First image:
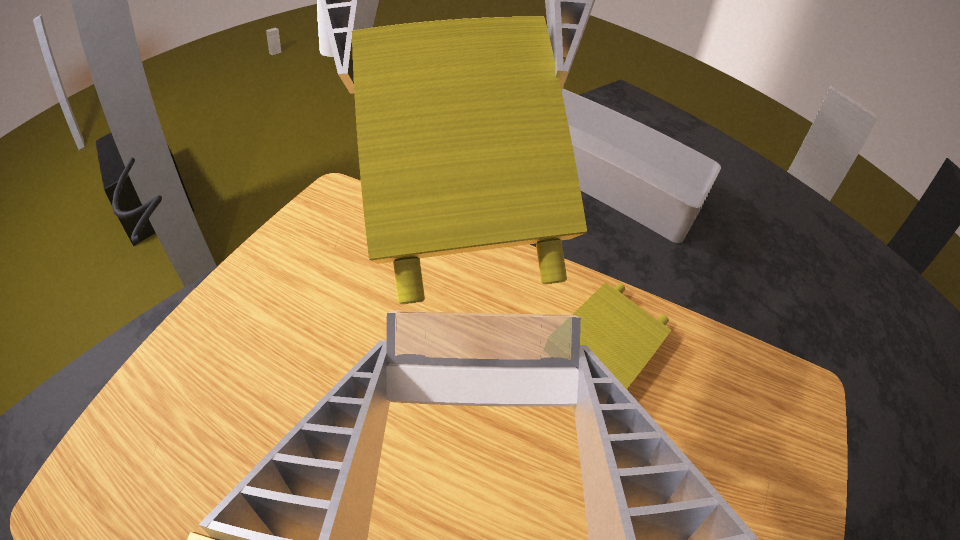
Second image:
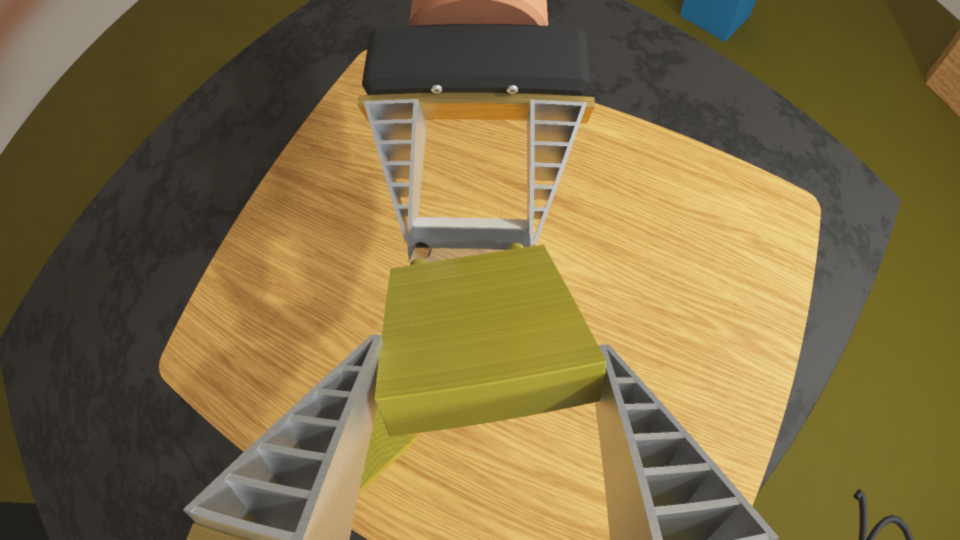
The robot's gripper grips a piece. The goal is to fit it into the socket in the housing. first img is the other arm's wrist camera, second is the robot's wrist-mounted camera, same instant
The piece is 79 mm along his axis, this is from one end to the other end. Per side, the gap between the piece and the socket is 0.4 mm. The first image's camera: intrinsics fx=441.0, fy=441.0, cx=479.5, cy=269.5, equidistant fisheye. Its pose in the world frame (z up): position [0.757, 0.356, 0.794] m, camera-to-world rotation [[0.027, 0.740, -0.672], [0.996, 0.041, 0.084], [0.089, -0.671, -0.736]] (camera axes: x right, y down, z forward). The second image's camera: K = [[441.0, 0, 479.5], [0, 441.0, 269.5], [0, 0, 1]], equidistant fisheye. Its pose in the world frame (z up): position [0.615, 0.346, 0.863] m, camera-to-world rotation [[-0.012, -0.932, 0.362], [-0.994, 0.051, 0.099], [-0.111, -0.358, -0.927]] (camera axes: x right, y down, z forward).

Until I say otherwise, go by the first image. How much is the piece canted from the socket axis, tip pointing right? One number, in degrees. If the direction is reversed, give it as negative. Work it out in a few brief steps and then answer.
Tip at (484, 293)
50 mm back along its center line: (460, 116)
If it were straight, that would be at (488, 114)
The difference has a component of 28.1 px left
At about 3.55 px/mm, that's 28.1 / 3.55 = 7.9 mm
Its tail end leans asin(7.9 / 50) = 9° that way, so its tip points right
Answer: +9
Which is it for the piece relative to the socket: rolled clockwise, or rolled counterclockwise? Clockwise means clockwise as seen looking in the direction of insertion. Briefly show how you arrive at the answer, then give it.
Across its tip, its midline runs from (399, 304) to (566, 281)
Matched to the socket, that would run from (400, 304) to (568, 281)
So it's rolled about 7° counterclockwise
Answer: counterclockwise
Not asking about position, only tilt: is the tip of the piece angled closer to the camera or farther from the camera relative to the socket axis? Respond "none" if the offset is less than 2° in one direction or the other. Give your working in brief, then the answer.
If it were straight, the piece would be seen about 89° from end-on
It's seen about 89° from end-on
Its tail end leans 89 - 89 = 0°
Answer: none
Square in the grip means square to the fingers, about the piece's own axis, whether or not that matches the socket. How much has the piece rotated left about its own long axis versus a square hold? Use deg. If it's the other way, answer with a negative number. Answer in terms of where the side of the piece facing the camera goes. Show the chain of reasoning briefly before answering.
Across its tip, its midline runs from (399, 304) to (566, 281)
Square in the fingers, that would run from (400, 304) to (569, 281)
So it's rolled about 8° right
Answer: -8
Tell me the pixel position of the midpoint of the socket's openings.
(483, 314)
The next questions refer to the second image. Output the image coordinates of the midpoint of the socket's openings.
(468, 251)
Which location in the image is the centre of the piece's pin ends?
(466, 258)
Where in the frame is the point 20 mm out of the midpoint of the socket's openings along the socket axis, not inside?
(464, 275)
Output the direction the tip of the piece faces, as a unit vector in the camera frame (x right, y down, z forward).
[-0.11, -0.48, 0.87]
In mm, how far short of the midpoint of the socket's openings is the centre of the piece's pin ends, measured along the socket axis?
5.7 mm
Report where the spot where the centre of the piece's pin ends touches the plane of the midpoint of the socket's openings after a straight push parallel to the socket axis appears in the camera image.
(468, 251)
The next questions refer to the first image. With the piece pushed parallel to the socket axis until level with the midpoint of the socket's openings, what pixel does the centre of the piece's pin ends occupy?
(484, 314)
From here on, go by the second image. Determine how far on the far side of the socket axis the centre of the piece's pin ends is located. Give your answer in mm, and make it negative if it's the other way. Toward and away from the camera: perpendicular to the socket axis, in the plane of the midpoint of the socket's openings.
0.0
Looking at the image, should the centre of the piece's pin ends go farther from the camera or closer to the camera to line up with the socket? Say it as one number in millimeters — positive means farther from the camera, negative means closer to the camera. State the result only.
0.0
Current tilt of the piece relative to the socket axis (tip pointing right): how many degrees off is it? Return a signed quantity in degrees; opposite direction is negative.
-9
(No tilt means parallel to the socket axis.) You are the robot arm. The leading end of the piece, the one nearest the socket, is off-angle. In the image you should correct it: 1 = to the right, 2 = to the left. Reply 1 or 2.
1
